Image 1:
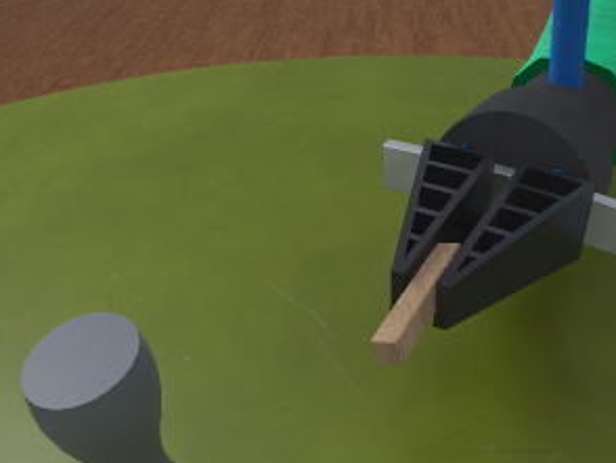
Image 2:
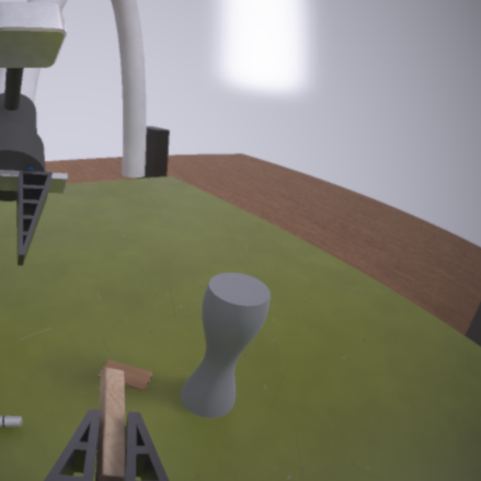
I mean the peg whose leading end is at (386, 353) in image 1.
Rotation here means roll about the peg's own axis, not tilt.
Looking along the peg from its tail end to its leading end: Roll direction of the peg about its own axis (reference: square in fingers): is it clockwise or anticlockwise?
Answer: clockwise
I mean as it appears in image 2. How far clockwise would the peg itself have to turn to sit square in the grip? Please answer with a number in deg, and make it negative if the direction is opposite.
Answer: -15.1
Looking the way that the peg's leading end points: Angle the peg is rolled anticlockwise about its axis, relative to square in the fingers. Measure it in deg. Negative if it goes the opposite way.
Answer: -15.1
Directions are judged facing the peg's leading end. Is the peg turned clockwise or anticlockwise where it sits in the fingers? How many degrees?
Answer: 15.1° anticlockwise
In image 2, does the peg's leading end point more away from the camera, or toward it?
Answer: away
